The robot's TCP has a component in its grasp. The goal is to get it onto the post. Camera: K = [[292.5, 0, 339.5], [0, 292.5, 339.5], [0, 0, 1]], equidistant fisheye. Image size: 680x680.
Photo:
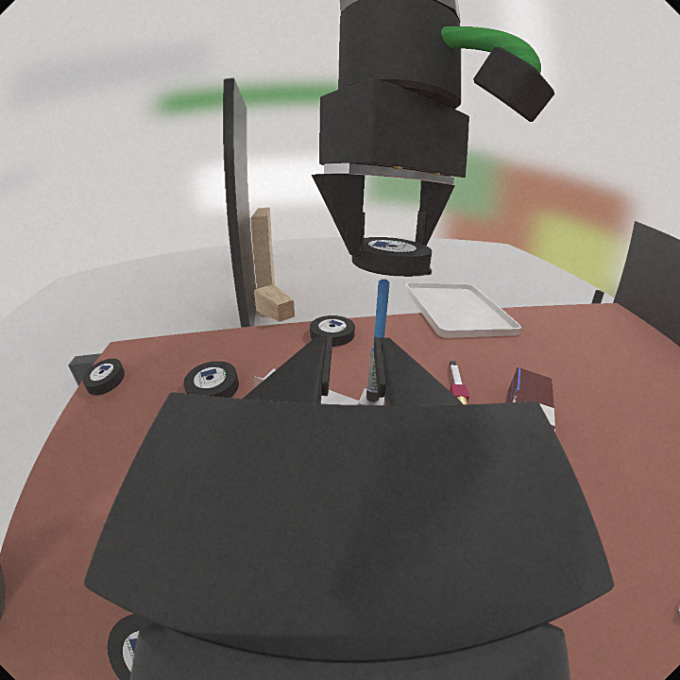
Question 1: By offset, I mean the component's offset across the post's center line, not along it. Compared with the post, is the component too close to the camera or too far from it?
Too far
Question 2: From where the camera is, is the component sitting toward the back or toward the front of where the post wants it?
back
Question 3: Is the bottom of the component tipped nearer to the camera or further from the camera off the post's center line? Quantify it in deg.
1 deg further
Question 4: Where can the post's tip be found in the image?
(384, 280)
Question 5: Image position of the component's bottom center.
(390, 263)
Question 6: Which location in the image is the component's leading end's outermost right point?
(429, 267)
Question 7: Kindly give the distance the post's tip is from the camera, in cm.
19.6 cm
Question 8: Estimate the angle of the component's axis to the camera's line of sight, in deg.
73
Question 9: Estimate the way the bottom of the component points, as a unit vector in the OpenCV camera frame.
[-0.02, 0.85, 0.53]
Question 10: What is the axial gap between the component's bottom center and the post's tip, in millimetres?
10.9
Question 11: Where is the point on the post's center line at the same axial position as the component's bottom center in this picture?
(385, 264)
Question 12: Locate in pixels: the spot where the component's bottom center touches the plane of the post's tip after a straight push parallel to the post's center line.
(389, 278)
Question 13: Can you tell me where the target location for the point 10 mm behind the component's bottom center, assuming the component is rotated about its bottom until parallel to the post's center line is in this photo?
(391, 249)
